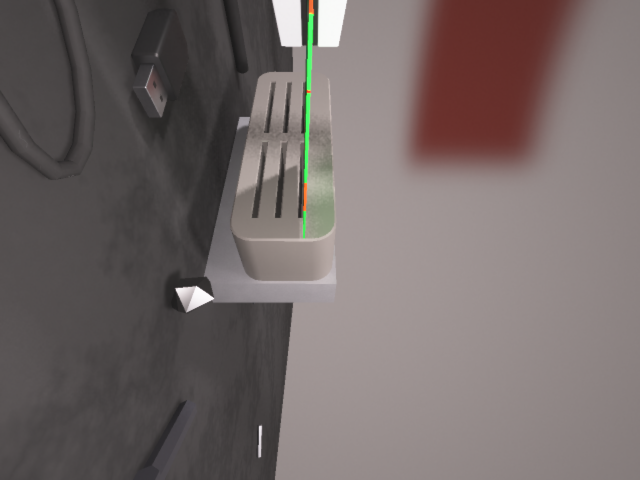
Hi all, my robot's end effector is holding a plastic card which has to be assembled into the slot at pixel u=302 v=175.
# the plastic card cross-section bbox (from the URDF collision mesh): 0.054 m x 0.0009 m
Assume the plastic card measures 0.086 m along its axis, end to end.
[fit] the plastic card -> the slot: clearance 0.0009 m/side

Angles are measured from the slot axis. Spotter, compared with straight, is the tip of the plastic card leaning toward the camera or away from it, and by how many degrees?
Away from the camera, 4°

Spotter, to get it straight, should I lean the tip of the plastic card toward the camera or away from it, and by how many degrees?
Toward the camera, 4°

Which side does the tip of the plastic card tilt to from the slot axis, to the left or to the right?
Left

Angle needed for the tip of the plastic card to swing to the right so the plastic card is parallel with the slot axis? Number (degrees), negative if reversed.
2

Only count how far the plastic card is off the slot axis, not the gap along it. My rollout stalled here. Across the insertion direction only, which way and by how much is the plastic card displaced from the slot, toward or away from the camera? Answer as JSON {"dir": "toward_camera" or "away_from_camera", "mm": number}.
{"dir": "toward_camera", "mm": 16.4}

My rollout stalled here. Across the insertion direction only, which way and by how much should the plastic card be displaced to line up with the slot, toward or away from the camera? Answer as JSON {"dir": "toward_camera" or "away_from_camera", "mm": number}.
{"dir": "away_from_camera", "mm": 16.4}

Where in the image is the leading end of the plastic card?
(304, 190)

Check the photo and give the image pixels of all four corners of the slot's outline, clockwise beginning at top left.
(300, 141), (305, 141), (303, 217), (297, 217)

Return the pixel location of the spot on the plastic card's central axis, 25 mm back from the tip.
(305, 149)

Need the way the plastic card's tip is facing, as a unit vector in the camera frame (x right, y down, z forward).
[-0.05, 0.52, 0.85]

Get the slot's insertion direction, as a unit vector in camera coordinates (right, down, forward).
[-0.01, 0.57, 0.82]

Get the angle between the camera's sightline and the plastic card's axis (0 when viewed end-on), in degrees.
41

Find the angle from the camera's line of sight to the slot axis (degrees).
47

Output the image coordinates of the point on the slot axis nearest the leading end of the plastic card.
(301, 167)

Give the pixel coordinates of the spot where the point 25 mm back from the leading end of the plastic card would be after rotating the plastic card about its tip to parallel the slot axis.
(303, 147)
